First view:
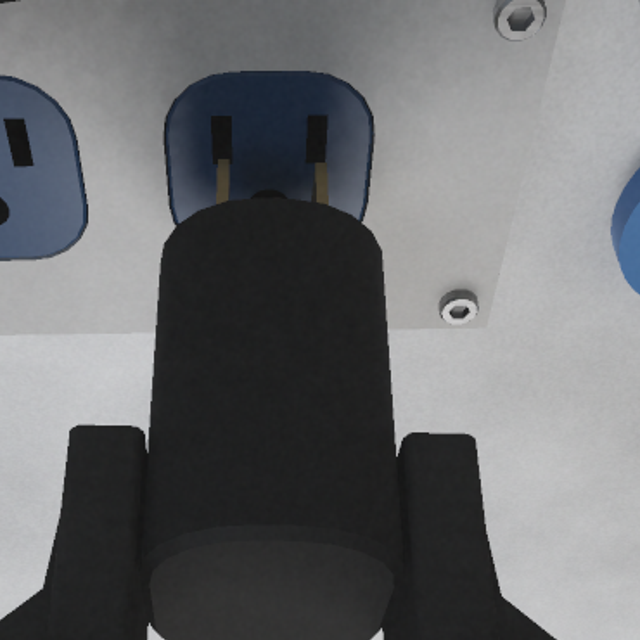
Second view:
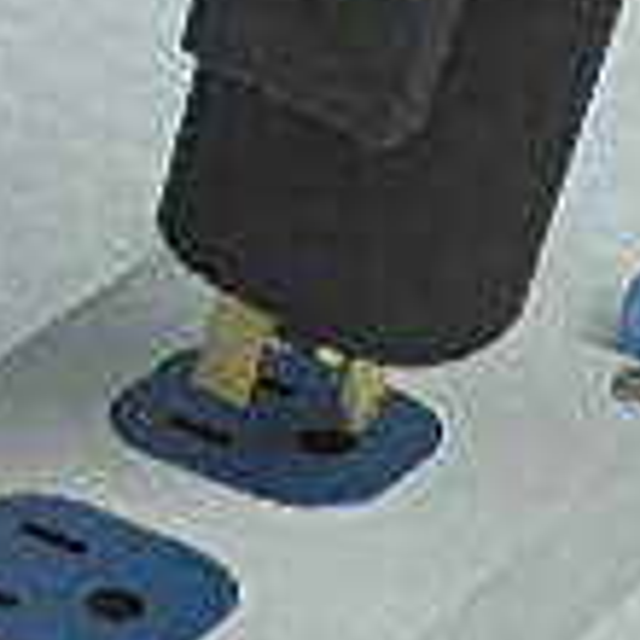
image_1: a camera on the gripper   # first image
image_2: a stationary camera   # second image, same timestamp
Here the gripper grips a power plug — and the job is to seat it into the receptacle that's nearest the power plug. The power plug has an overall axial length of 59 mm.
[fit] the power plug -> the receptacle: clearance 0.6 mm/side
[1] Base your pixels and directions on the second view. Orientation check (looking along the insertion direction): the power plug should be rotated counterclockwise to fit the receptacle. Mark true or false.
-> True

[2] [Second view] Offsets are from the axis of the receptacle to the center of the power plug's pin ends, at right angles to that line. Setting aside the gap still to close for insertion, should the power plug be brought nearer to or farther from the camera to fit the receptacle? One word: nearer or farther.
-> farther

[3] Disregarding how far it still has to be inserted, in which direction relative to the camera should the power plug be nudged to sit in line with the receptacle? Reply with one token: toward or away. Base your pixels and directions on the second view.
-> away

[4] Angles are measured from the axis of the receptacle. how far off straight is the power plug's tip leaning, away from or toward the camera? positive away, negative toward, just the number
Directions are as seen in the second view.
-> +5°

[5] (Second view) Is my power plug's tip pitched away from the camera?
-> Yes.

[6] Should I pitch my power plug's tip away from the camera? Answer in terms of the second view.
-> No.

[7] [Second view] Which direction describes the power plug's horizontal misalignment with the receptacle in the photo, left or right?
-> Right

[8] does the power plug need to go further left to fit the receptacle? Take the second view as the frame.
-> yes

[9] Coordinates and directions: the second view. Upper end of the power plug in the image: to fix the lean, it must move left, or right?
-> left
